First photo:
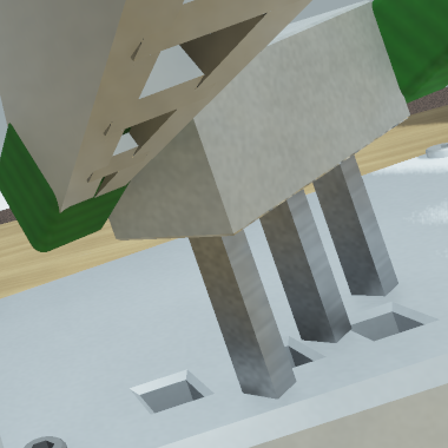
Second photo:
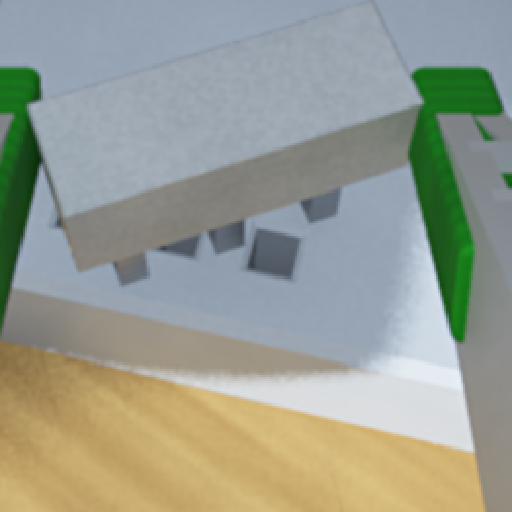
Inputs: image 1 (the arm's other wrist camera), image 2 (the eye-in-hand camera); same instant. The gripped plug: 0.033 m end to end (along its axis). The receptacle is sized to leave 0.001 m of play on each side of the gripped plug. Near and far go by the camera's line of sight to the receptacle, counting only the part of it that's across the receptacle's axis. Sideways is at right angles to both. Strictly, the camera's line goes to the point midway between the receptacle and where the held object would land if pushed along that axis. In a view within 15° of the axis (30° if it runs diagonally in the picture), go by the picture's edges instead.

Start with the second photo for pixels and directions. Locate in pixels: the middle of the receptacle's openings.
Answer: x=177, y=229
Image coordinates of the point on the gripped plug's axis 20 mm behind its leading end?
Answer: x=225, y=161
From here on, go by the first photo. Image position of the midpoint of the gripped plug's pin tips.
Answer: x=326, y=334
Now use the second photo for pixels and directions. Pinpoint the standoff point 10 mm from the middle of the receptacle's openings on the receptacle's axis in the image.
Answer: x=174, y=193
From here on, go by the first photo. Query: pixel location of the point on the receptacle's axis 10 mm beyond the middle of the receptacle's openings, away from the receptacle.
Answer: x=245, y=269
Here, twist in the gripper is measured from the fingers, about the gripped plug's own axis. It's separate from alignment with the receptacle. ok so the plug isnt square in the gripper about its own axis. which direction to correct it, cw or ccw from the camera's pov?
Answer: cw
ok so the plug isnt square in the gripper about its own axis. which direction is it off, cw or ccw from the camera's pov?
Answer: ccw
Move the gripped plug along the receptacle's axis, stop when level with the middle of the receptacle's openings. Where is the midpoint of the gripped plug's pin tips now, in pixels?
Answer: x=327, y=338
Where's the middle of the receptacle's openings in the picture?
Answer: x=275, y=356
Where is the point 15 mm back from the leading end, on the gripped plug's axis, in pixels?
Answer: x=281, y=204
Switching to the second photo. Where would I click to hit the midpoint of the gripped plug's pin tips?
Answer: x=225, y=237
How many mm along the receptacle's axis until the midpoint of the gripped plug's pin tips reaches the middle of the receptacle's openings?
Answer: 0.5 mm
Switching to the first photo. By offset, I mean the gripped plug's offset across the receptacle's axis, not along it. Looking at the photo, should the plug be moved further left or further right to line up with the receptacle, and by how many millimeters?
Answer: Further left, 5.4 mm
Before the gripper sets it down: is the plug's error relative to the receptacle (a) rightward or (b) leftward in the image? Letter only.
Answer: a
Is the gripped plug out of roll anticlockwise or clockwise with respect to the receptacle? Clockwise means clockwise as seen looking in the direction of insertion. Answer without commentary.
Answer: anticlockwise
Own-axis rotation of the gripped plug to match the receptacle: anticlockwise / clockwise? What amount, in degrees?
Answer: clockwise, 33°
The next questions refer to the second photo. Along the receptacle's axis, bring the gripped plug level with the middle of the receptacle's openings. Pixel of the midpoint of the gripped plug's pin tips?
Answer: x=225, y=239
